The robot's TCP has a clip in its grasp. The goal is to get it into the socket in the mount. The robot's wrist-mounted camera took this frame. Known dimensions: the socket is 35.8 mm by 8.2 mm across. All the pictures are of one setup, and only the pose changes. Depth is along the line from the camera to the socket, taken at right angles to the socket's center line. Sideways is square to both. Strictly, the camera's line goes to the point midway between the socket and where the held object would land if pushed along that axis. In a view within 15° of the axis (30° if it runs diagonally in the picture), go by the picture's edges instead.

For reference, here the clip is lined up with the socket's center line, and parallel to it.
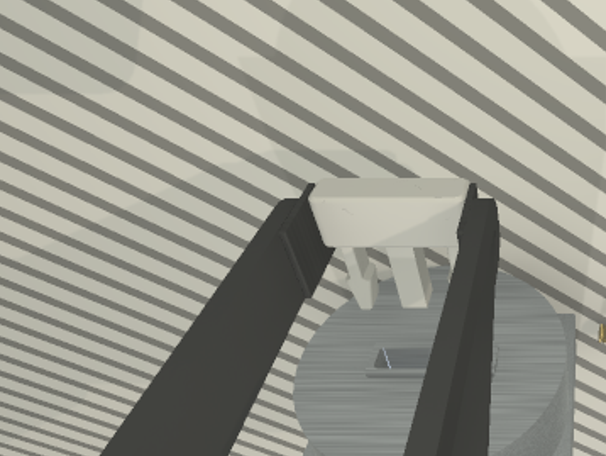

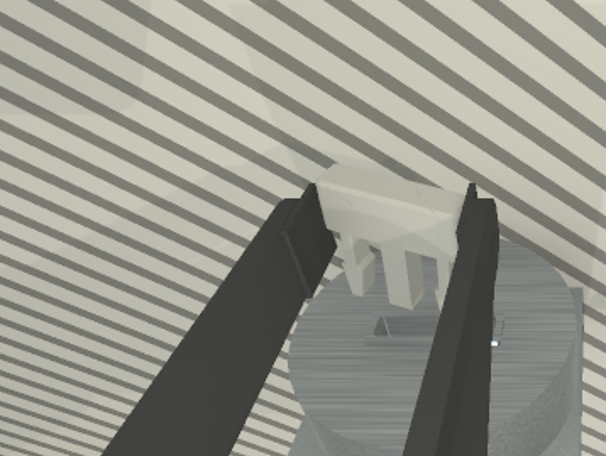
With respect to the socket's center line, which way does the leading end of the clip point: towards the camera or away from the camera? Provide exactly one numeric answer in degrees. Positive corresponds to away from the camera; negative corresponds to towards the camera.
+2
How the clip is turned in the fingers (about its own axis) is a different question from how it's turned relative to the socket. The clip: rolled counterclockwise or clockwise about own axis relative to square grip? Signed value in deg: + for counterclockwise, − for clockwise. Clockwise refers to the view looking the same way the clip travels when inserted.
-16
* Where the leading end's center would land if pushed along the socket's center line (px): [414, 324]

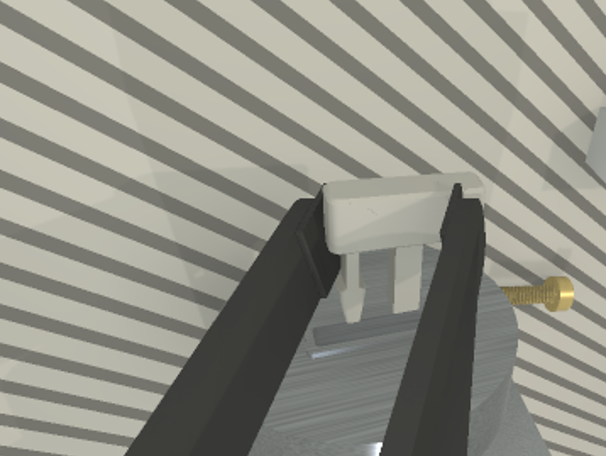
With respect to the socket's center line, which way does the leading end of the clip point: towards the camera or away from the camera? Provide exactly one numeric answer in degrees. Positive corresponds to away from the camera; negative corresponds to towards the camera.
0
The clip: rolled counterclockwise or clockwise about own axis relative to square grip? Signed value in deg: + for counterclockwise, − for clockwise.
+29
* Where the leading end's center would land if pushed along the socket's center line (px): [401, 330]

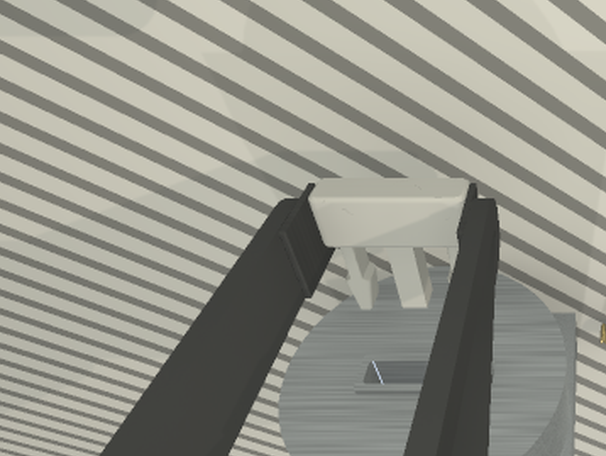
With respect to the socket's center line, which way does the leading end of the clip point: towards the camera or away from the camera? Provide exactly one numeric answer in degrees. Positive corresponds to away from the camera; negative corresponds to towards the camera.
-4
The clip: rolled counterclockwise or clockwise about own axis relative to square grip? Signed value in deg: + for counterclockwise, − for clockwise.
0
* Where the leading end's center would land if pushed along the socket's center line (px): [431, 342]
